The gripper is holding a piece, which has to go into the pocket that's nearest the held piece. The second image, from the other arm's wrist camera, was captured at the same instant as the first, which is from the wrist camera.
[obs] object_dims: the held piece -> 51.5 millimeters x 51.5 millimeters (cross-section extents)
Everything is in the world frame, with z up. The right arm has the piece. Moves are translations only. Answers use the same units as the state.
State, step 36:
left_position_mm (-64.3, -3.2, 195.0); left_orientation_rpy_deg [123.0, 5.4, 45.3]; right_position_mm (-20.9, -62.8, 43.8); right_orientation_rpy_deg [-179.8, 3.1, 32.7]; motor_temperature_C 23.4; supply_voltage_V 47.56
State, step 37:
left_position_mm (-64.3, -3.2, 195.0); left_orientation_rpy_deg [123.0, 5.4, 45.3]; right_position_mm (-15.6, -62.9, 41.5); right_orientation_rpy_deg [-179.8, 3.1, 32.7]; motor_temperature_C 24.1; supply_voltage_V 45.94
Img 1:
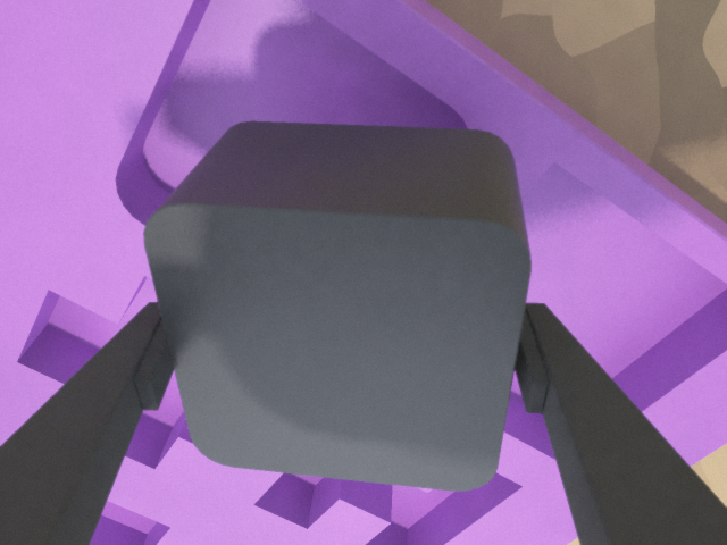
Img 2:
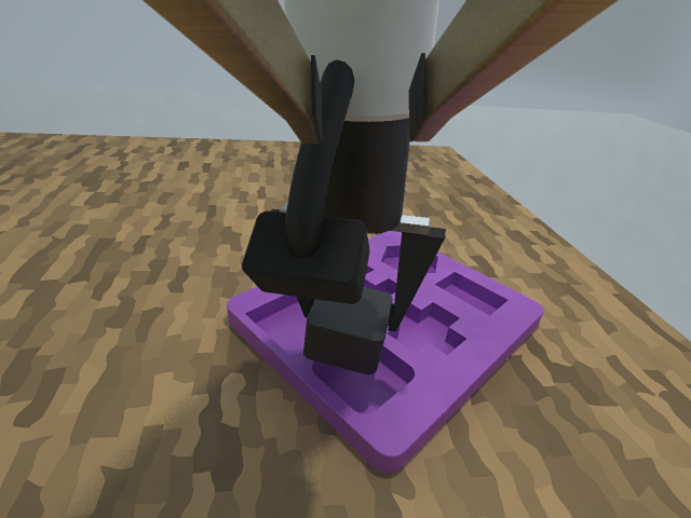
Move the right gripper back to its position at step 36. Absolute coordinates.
(-20.9, -62.8, 43.8)
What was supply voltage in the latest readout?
45.94 V
